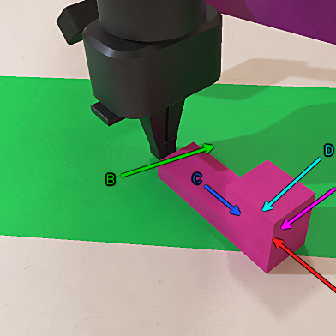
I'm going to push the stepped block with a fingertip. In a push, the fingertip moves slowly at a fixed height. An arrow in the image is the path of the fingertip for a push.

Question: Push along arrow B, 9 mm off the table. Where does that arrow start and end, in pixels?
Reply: From (121, 175) to (212, 146)

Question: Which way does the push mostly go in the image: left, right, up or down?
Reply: right

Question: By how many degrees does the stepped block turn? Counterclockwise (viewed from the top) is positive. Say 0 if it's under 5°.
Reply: -32
